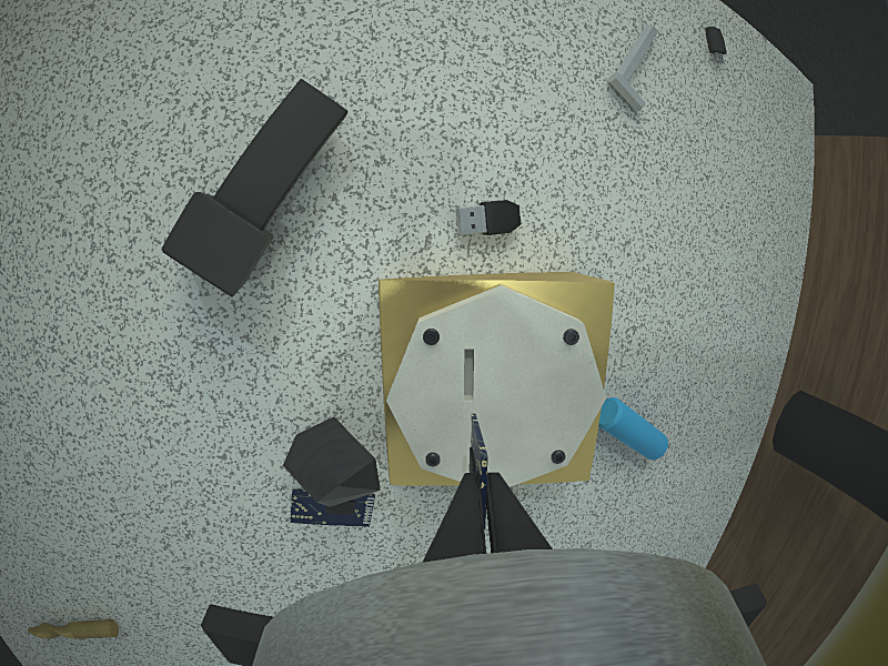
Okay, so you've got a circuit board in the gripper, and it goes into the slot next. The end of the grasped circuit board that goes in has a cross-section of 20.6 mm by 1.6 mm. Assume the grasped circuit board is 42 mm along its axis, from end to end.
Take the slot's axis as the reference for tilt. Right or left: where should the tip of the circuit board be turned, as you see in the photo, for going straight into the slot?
right
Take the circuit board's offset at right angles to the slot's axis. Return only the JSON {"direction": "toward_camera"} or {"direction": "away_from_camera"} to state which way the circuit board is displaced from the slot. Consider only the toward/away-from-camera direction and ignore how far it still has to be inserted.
{"direction": "away_from_camera"}
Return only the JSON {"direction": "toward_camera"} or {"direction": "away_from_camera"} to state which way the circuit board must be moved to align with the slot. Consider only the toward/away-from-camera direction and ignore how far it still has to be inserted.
{"direction": "toward_camera"}
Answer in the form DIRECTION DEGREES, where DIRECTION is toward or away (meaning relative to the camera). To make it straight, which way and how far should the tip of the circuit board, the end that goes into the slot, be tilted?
toward 12
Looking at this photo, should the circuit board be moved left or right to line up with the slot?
It should be moved right.
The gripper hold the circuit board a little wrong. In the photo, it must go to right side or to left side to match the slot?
Right side
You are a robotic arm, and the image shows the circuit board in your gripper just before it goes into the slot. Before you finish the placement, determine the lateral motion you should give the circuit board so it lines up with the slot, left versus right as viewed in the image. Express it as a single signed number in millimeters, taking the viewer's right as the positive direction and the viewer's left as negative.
+2 mm
